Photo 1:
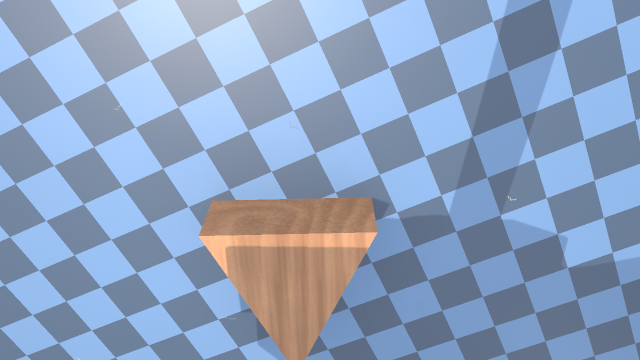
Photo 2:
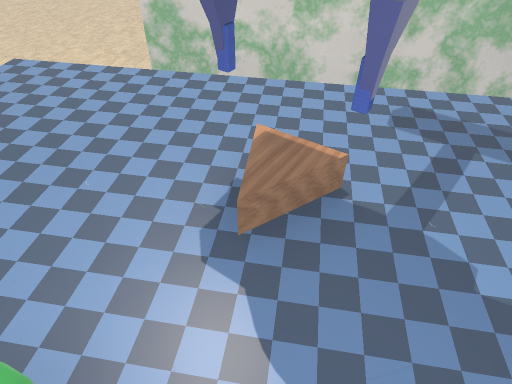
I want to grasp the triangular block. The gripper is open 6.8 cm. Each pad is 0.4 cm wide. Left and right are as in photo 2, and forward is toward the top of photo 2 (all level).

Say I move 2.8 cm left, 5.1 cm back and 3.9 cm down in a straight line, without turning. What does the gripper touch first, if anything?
Nothing
